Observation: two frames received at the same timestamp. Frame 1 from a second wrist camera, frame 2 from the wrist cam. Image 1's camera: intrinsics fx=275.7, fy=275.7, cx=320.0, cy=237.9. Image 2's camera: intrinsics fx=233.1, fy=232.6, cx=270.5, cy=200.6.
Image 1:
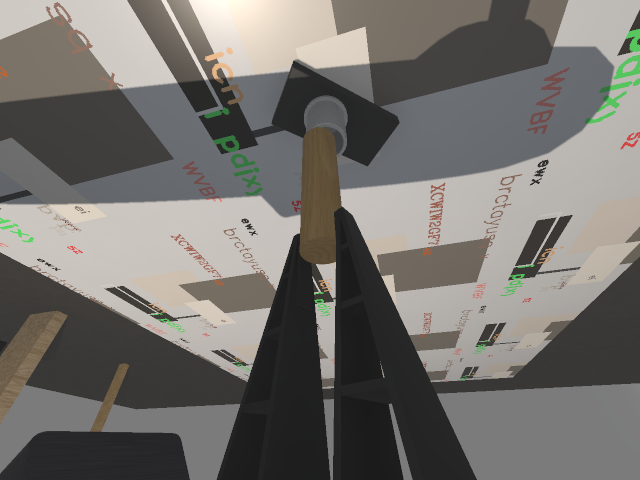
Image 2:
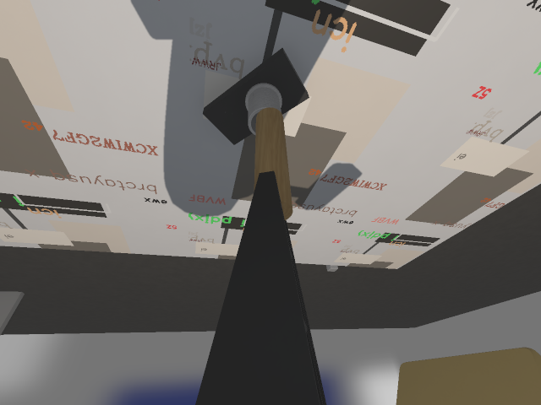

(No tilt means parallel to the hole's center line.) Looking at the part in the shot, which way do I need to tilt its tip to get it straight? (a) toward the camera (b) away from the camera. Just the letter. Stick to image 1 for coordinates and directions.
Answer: b
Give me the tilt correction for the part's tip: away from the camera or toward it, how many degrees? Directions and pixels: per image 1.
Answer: Away from the camera, 1.7°
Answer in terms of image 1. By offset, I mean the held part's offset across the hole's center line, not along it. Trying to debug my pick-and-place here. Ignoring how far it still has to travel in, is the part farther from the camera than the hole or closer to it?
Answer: Closer
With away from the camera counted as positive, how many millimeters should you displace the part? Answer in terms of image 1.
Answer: 1.0 mm
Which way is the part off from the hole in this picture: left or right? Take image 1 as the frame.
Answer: left
